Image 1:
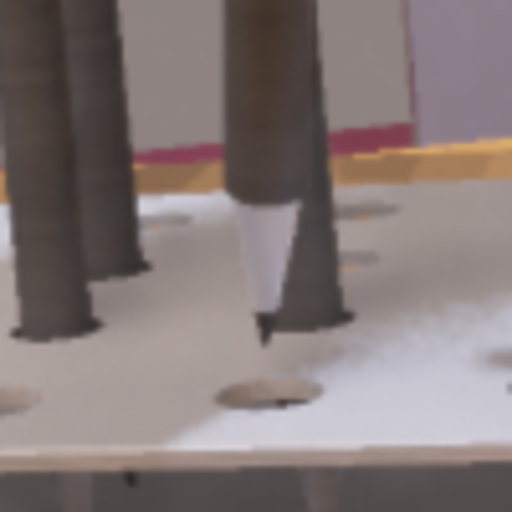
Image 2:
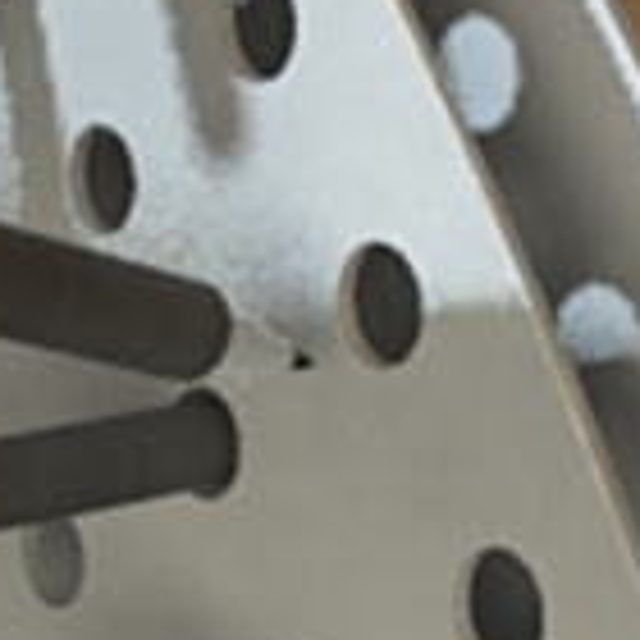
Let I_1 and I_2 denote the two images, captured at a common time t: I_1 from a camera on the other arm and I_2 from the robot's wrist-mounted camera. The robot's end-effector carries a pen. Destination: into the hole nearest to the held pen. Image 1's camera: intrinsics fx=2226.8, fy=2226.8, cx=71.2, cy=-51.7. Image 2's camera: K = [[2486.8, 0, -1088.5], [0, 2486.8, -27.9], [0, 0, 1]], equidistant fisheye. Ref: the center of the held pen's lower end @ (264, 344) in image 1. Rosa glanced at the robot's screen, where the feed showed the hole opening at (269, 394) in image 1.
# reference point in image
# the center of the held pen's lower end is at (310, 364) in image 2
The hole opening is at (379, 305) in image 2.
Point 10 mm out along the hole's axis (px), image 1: (259, 286)
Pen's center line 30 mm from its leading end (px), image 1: (266, 63)
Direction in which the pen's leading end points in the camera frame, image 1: [0.03, 0.91, 0.42]
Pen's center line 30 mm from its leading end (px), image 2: (94, 305)
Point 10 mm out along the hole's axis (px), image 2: (291, 322)
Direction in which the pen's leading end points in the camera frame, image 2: [0.89, 0.24, 0.38]
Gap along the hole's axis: 0.003 m
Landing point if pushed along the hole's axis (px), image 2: (333, 359)
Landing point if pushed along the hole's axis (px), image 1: (267, 372)

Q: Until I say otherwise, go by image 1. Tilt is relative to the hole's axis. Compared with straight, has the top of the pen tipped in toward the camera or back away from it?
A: It has tipped 20.5 degrees in toward the camera.

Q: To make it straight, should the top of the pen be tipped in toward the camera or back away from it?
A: It should be tipped 20.5 degrees back away from the camera.

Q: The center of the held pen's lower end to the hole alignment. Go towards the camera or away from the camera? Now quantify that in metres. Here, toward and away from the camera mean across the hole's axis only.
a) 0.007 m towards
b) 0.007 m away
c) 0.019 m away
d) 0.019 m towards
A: a

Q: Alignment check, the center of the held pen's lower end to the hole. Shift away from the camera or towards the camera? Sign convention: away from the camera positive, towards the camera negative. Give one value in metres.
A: -0.007

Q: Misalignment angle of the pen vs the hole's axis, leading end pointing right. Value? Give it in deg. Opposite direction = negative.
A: -4.7

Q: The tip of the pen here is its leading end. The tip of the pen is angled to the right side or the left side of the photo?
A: It is angled to the left side.
